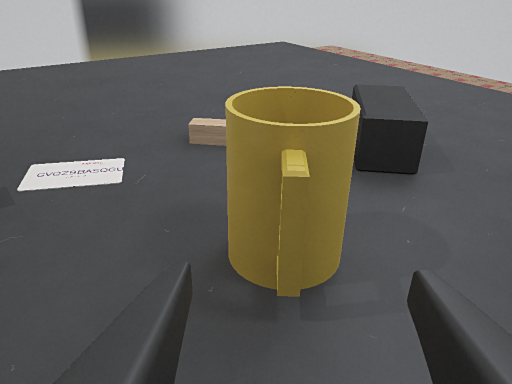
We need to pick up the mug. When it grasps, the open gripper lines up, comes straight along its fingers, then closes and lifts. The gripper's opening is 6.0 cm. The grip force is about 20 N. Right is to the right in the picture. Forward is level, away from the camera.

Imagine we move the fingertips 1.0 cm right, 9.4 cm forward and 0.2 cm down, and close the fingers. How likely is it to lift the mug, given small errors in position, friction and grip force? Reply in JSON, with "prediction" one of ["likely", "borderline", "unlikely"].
{"prediction": "borderline"}

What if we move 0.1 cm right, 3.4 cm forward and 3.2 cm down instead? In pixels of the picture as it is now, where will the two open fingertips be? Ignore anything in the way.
(211, 287) and (369, 292)

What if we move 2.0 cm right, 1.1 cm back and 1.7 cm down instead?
(261, 354) and (483, 363)
